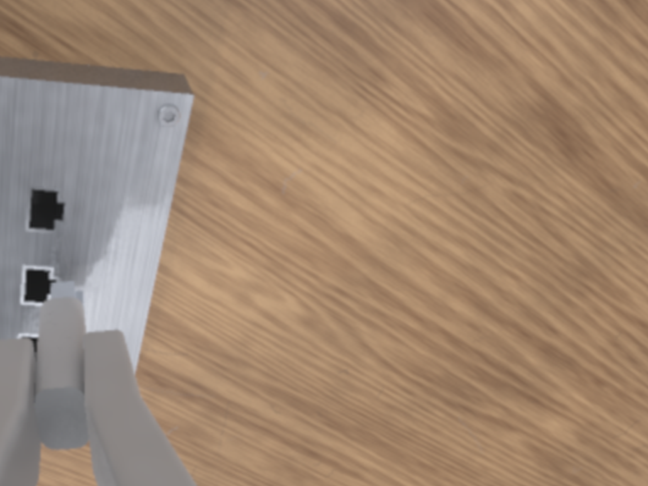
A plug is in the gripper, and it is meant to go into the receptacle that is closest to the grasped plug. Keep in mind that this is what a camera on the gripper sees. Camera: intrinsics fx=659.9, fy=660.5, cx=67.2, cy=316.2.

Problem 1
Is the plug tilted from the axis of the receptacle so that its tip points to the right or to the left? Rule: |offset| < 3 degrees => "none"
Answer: none

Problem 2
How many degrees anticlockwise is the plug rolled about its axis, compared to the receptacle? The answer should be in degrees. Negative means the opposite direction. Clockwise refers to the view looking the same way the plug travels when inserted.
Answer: 12

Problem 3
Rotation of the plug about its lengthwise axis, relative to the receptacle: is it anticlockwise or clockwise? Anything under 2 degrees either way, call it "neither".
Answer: Anticlockwise

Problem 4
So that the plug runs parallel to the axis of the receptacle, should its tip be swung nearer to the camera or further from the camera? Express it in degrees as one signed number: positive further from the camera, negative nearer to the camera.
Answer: -6

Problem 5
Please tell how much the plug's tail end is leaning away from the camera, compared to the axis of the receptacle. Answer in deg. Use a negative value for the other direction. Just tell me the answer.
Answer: -6
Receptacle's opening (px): (36, 286)
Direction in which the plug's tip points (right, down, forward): [0.01, -0.51, 0.86]
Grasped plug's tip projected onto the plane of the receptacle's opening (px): (64, 285)
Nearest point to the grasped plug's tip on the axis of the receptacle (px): (36, 300)
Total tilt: 6 degrees
